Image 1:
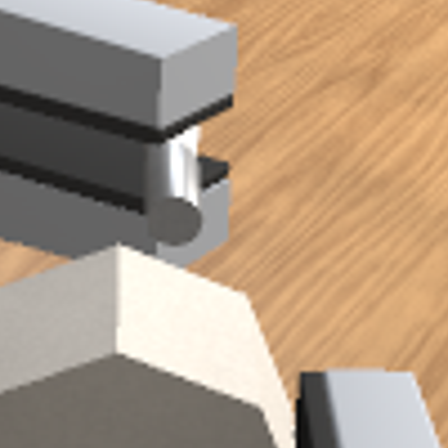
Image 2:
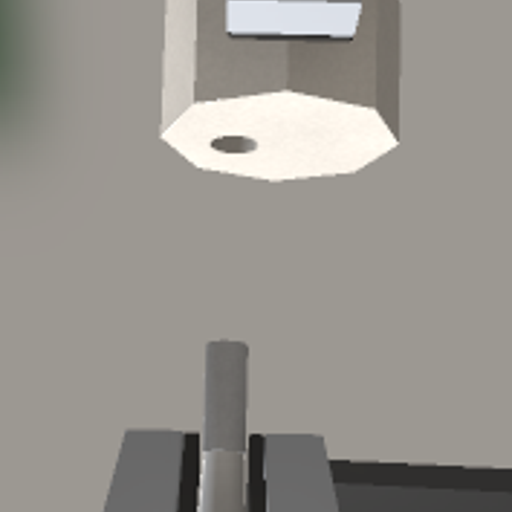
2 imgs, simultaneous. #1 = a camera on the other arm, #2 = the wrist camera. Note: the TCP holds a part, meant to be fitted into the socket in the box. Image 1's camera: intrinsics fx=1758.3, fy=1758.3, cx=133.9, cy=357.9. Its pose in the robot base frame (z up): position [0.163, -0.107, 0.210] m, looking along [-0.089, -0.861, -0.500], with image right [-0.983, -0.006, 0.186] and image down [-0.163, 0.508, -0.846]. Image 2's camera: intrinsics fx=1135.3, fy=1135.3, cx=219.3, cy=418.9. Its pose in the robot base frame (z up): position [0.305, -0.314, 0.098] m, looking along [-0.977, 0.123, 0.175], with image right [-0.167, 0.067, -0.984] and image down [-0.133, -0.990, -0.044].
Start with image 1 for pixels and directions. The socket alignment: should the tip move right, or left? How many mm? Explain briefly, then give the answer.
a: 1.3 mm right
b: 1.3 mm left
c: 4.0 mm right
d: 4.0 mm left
Tip at (174, 221), socket at (140, 345)
Gap along the axis ≈ 28.9 mm
Pushed straight in, it lands at (181, 344)
Its miss has a component of 41.2 px right
Scale that way ≈ 10.37 px/mm
Offset = 41.2 / 10.37 = 4.0 mm
Answer: d

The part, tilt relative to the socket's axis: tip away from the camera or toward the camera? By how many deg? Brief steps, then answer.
Tip at (174, 221)
20 mm back along its center line: (171, 154)
If it were straight, that would be at (171, 154)
The difference has a component of 0.0 px away from the camera
At about 7.73 px/mm, that's 0.0 / 7.73 = 0.0 mm
Its rear end leans asin(0.0 / 20) = 0° that way
Answer: 0°
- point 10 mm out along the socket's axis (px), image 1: (139, 298)
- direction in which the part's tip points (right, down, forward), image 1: [0.00, 0.48, -0.88]
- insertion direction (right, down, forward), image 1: [0.00, 0.48, -0.88]
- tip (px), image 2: (226, 344)
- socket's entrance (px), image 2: (234, 144)
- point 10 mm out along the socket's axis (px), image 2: (232, 211)
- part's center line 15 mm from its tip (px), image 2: (223, 446)
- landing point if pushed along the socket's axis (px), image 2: (232, 154)

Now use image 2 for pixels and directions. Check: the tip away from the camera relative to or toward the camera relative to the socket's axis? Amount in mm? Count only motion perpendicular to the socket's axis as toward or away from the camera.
4.0 mm away

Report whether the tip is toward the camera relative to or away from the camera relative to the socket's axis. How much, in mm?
4.0 mm away
